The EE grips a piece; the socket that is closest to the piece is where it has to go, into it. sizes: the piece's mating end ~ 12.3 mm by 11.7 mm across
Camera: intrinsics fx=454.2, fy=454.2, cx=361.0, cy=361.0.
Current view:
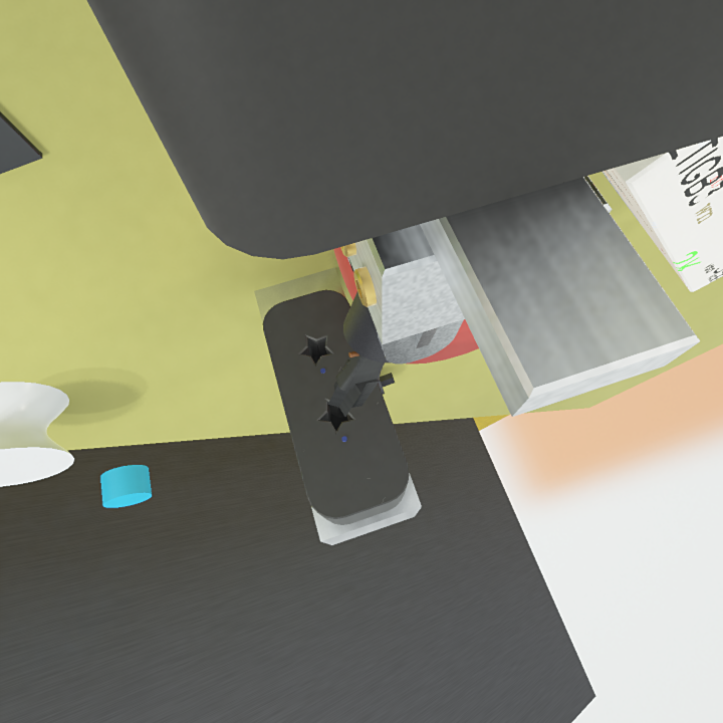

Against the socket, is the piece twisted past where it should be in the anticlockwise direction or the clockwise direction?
anticlockwise
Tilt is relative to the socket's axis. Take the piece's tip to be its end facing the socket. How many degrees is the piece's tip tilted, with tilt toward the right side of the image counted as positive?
-18.6°
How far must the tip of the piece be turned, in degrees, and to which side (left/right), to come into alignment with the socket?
18.6 degrees, right
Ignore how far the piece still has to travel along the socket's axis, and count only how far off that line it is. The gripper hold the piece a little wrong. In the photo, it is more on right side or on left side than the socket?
Right side
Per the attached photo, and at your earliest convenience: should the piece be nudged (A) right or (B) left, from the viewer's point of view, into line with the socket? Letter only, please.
B
